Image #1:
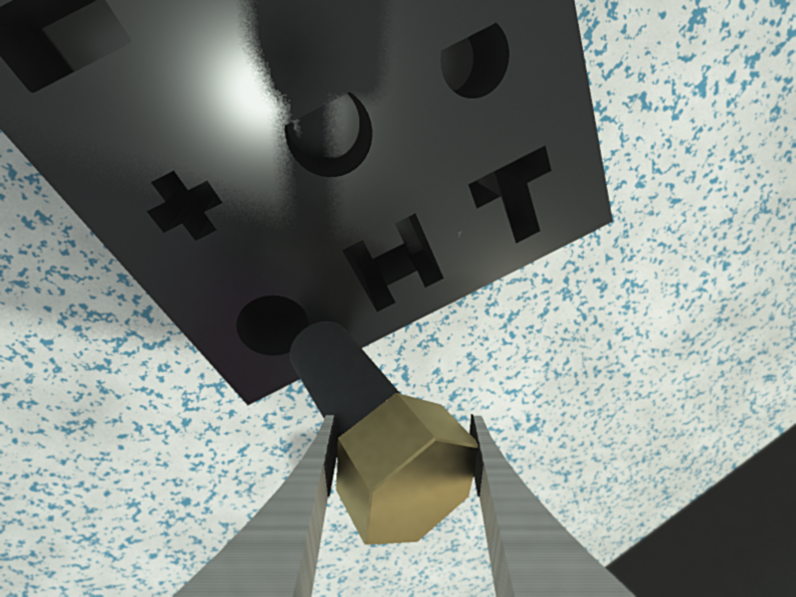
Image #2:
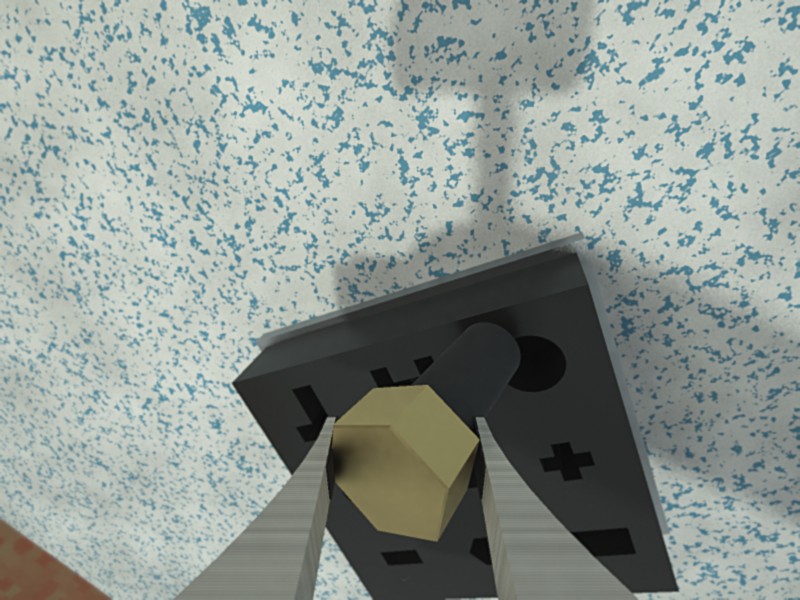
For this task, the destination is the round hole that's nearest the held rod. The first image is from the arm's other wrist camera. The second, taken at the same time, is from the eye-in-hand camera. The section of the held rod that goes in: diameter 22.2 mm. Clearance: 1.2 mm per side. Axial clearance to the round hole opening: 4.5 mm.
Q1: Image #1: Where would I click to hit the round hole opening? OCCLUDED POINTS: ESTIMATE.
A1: (273, 326)
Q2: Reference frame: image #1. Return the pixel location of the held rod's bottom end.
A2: (318, 346)
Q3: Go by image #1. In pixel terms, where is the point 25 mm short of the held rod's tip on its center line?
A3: (347, 386)
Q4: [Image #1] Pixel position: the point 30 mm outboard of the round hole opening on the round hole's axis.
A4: (269, 378)
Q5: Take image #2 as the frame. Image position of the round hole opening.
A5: (530, 364)
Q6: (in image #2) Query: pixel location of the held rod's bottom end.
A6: (491, 348)
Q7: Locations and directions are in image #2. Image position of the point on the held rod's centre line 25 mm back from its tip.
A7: (462, 384)
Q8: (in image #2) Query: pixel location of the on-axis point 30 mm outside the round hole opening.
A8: (533, 419)
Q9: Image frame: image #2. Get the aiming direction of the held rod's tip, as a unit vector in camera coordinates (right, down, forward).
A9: [0.51, -0.36, 0.78]
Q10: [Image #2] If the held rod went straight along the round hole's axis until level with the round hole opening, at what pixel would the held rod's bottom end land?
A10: (491, 342)
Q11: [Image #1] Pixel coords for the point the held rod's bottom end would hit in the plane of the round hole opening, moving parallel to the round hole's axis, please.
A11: (317, 339)
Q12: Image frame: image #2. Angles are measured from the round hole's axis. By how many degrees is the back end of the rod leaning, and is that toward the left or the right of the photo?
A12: 18°, toward the left.
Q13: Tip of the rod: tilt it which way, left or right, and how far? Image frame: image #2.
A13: 18° to the left
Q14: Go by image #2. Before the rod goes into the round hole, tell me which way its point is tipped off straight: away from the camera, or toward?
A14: Away
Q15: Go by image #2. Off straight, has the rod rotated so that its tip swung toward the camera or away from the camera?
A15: Away from the camera
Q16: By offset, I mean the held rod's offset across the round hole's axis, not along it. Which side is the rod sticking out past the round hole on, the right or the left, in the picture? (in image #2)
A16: left
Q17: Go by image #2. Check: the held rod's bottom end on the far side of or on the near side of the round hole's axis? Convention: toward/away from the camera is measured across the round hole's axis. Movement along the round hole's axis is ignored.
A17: Near side
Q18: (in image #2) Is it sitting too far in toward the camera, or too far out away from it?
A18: Too far in toward the camera
